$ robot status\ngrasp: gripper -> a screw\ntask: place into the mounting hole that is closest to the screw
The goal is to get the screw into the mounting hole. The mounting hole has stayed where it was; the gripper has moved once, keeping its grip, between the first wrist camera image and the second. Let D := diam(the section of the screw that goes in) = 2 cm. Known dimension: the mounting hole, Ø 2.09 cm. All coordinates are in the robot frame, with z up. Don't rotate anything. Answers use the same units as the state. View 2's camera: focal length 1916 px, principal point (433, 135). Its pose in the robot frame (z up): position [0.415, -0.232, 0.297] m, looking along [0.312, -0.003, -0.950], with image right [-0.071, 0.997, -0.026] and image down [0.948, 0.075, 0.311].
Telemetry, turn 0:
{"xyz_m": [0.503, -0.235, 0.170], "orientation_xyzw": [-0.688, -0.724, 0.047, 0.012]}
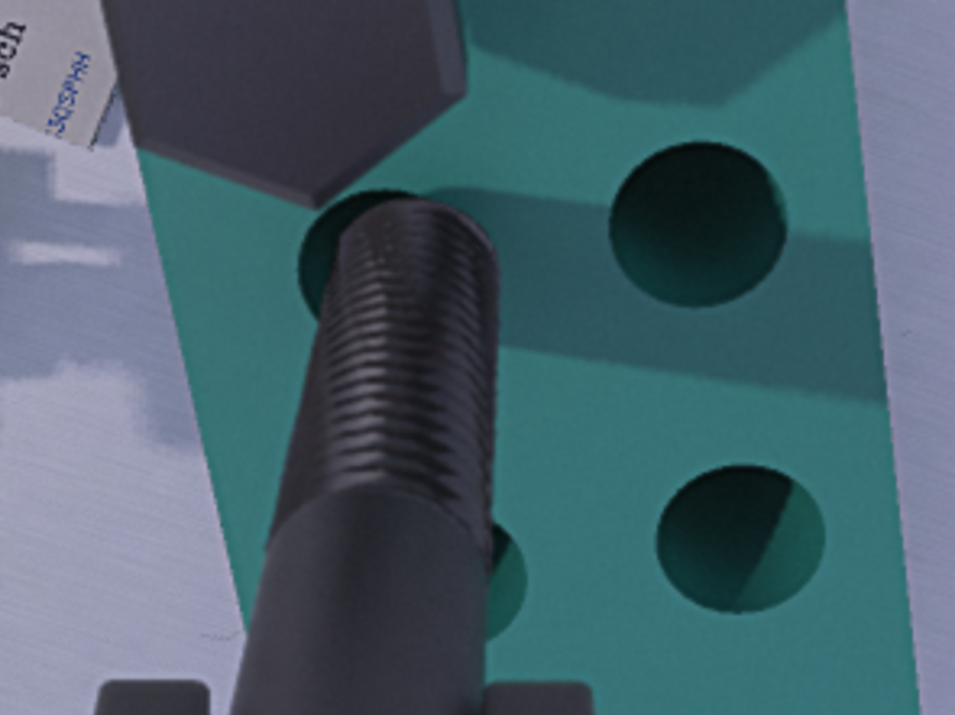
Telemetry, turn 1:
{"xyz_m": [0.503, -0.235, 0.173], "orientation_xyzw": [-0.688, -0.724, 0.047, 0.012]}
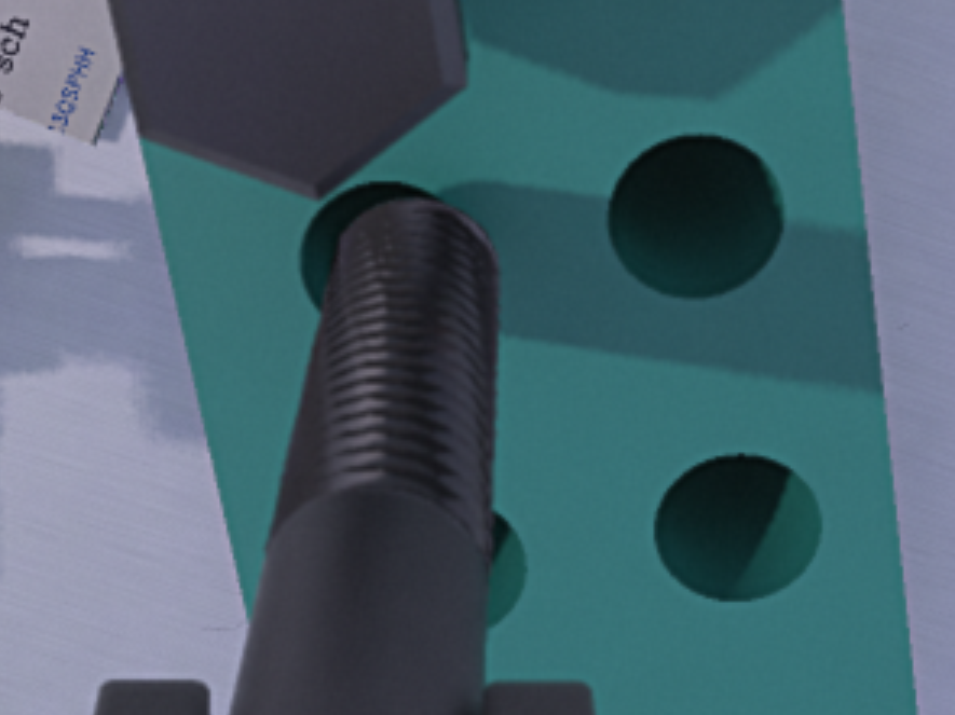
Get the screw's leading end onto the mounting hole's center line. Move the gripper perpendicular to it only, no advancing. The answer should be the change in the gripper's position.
[0.002, -0.004, 0.000]
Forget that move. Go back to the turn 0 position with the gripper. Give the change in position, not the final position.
[0.000, 0.000, -0.003]
